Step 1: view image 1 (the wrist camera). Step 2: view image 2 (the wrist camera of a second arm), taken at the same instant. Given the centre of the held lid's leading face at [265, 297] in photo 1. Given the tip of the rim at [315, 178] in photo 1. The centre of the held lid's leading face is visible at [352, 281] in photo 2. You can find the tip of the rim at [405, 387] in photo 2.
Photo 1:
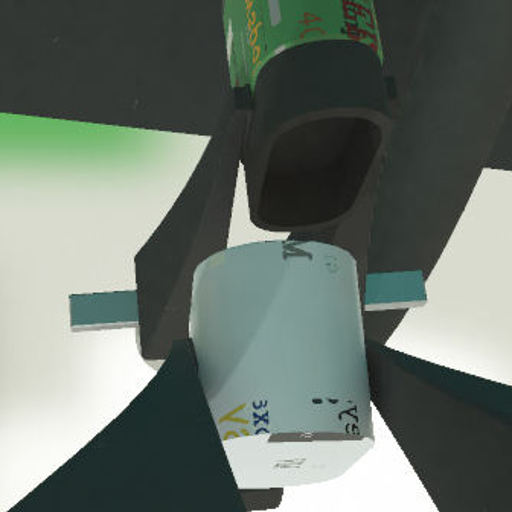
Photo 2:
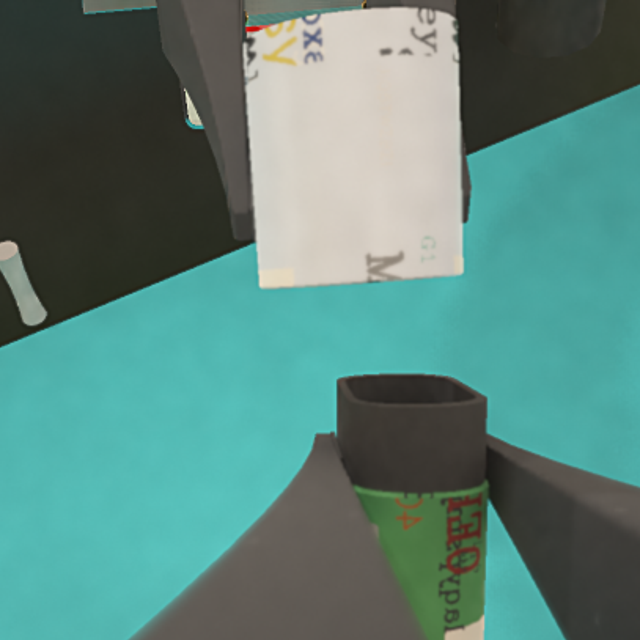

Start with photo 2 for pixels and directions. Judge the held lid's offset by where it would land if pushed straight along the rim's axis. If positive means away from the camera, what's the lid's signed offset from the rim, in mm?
-13.2 mm
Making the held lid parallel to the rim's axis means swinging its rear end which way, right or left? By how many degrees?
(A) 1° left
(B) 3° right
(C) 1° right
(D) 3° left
B
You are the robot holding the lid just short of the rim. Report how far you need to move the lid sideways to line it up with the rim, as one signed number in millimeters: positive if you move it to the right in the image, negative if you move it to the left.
+8.6 mm
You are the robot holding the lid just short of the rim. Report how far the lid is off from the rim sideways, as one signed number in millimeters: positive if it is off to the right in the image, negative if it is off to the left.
-8.6 mm
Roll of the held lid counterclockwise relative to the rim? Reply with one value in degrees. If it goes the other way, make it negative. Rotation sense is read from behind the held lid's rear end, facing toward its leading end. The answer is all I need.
0
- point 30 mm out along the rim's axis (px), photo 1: [338, 330]
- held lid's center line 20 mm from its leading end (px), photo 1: [272, 398]
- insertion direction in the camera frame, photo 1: [-0.07, -0.94, 0.33]
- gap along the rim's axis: 18.4 mm
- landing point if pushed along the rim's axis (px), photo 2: [352, 398]
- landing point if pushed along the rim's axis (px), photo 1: [254, 211]
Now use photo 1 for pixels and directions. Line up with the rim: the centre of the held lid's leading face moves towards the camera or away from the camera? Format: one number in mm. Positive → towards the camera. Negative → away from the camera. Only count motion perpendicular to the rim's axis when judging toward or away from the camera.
10.0
